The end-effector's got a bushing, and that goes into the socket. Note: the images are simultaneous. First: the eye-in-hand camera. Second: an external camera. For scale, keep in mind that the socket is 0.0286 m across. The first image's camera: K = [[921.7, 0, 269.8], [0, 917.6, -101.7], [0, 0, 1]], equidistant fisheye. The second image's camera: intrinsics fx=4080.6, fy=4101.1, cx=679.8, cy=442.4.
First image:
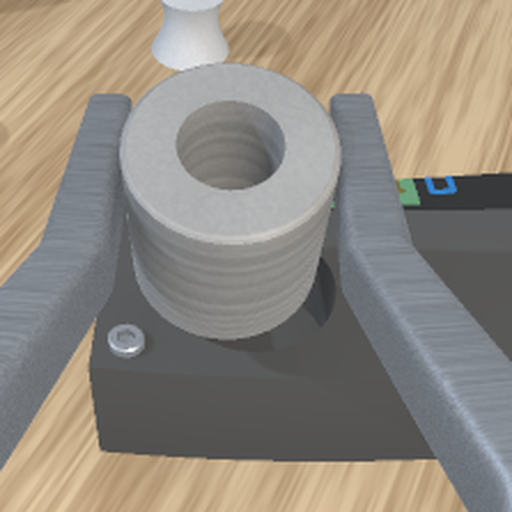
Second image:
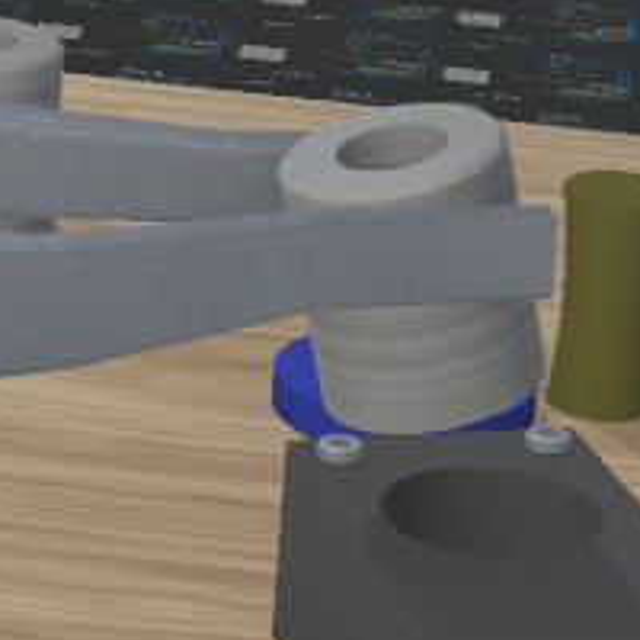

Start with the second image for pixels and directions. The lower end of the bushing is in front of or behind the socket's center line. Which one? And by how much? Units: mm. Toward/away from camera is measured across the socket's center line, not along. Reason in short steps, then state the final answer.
The second image: bottom at (434, 381), socket at (493, 512)
The first image: bottom at (225, 256), socket at (252, 286)
Let g be the gap along the axis, d the offset away from the second image's camera, and s the offset to the right in the second image
s ≈ -8.8 mm
In the second image it looks 15.4 mm out along the axis: 0.92 g + 0.39 d = 15.4
In the first image it looks -4.6 mm across the axis (right is positive): -0.95 d + 0.3 s = -4.6
Solving: g = 15.9 mm, d = 2.1 mm
=> Behind, 2.1 mm
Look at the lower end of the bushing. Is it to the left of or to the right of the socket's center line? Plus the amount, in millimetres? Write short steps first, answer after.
Bottom at (434, 381), socket at (493, 512)
Gap along the axis ≈ 15.9 mm
Pushed straight in, it lands at (424, 499)
Its miss has a component of 70.1 px to the left
Scale that way ≈ 7.98 px/mm
Offset = 70.1 / 7.98 = 8.8 mm
=> Left, 8.8 mm
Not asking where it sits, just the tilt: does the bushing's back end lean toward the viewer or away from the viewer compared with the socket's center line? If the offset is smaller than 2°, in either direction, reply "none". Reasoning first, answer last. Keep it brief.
If it were straight, the bushing would be seen about 69° from end-on
It's seen about 65° from end-on
Its back end leans 69 - 65 = 4° toward the viewer, so its bottom points away from the viewer
=> Toward
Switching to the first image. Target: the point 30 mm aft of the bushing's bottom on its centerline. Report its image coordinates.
(230, 150)
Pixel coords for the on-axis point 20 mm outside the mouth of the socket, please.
(259, 205)
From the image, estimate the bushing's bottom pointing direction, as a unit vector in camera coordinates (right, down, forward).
[-0.06, 0.76, 0.65]
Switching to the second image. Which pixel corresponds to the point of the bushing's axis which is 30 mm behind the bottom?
(394, 159)
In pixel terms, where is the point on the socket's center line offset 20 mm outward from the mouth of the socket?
(507, 362)
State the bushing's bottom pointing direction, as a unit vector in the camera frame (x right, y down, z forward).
[0.14, 0.88, 0.45]
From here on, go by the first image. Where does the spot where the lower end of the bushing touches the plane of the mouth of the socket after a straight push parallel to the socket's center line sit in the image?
(222, 318)
